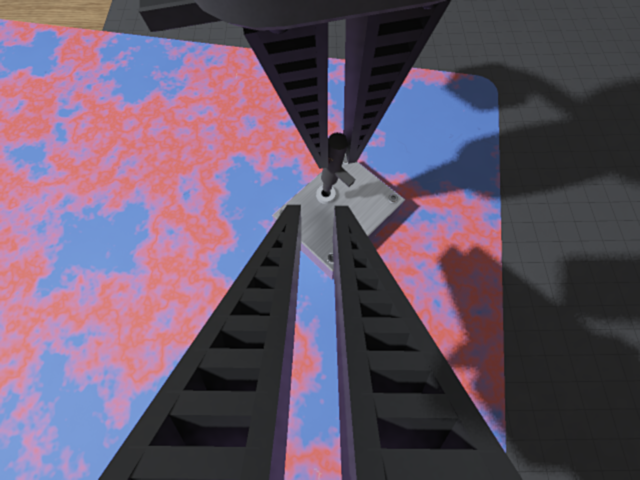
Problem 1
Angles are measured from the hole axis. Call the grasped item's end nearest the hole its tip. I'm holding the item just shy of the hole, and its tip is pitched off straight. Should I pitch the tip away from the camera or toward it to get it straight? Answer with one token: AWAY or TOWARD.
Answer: TOWARD
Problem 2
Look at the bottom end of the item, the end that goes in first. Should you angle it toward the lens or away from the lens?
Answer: toward
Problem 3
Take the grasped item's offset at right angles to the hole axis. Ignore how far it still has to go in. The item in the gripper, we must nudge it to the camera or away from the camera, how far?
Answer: Away from the camera, 4 mm.
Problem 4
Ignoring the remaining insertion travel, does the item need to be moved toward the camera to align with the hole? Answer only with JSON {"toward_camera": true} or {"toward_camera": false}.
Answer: {"toward_camera": false}
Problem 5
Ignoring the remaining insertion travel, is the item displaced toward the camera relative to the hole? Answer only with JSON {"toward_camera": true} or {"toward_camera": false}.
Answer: {"toward_camera": true}
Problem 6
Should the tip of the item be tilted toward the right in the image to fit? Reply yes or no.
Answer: yes
